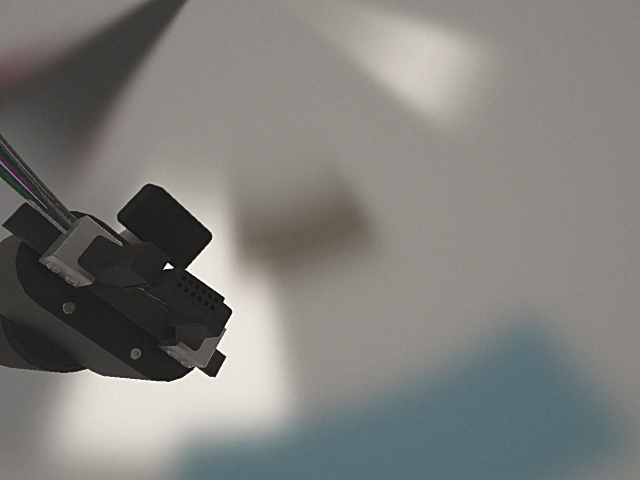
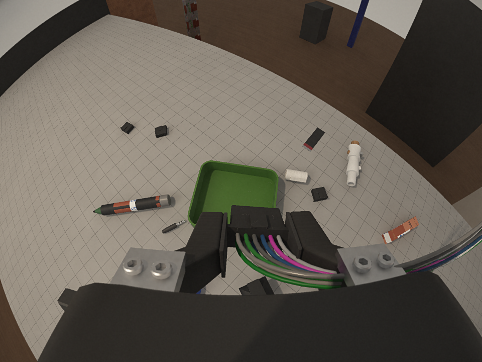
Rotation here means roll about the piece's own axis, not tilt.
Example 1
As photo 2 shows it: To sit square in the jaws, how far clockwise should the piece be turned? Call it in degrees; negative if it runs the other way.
-4.9
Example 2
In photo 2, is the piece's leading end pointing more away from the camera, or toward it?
Away
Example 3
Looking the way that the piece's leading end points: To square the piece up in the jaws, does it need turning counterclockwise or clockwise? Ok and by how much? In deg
4.9 degrees counterclockwise
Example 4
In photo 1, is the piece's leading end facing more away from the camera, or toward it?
Toward
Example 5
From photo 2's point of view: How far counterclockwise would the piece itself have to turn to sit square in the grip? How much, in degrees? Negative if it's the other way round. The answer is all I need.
4.9
